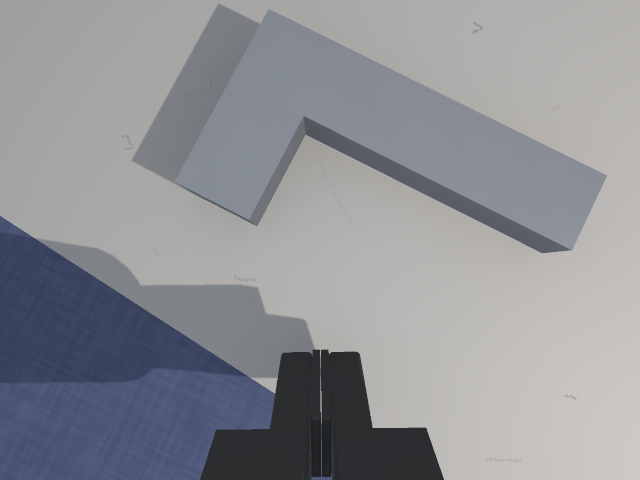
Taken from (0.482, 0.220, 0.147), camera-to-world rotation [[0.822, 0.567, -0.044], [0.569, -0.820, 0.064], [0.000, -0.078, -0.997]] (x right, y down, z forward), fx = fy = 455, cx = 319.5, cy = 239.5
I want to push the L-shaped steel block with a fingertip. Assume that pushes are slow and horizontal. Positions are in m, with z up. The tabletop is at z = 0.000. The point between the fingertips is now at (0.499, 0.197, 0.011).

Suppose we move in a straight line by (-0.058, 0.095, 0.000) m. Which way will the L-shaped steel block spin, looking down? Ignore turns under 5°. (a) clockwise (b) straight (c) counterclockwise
a
